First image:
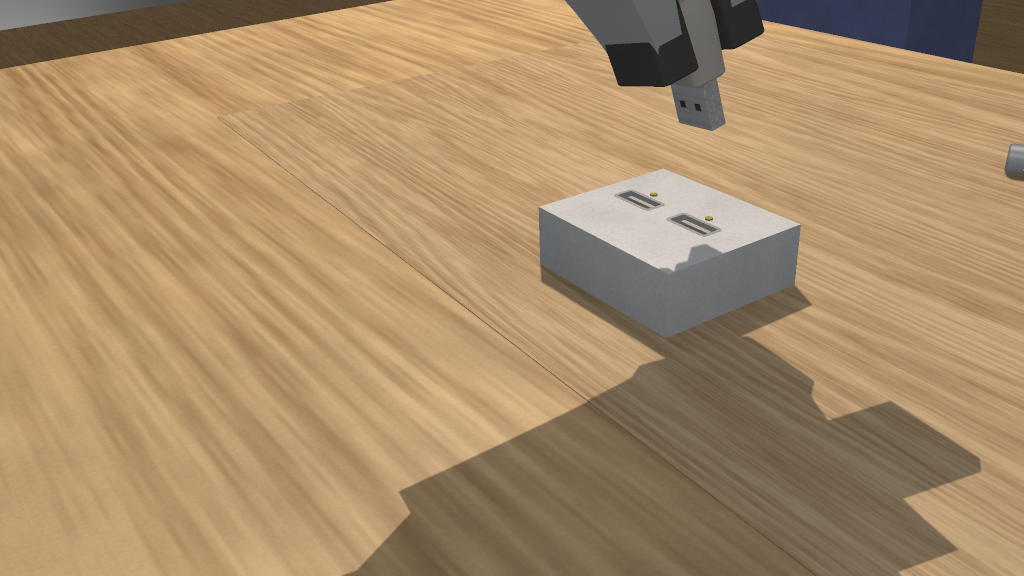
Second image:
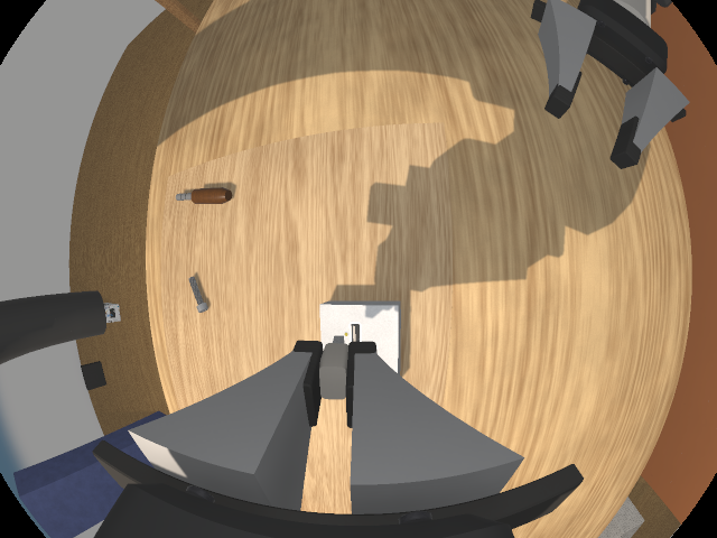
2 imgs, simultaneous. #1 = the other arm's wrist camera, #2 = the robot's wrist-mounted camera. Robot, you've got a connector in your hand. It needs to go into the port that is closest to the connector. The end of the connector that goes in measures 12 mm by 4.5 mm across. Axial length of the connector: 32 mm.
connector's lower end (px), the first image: (702, 123)
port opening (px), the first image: (693, 224)
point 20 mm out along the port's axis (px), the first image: (697, 148)
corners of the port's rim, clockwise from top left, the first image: (669, 219), (683, 214), (718, 229), (703, 235)
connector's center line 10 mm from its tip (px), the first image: (693, 84)
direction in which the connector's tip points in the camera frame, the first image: [0.29, 0.82, 0.49]
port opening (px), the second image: (355, 334)
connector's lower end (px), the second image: (339, 347)
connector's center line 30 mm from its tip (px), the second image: (333, 380)
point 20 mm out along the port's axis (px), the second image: (344, 345)
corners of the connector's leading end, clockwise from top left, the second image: (334, 335), (344, 335), (344, 359), (334, 359)
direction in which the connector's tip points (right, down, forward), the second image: [0.00, -0.10, 1.00]
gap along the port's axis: 26.3 mm
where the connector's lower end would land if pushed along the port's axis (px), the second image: (354, 333)
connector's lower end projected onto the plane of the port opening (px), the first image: (696, 224)
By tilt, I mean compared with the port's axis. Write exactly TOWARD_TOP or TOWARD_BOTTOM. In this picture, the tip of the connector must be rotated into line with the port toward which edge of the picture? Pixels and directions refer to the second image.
TOWARD_BOTTOM
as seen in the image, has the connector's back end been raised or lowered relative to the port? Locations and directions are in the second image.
it's been lowered.
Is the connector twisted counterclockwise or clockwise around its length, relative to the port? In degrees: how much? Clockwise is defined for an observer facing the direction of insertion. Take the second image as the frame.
clockwise, 1.9 deg
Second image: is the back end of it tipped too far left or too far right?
right
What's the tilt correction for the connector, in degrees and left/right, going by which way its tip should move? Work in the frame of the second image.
13.9° right
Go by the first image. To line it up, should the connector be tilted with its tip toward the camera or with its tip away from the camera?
Tilt it 5.9° with its tip toward the camera.
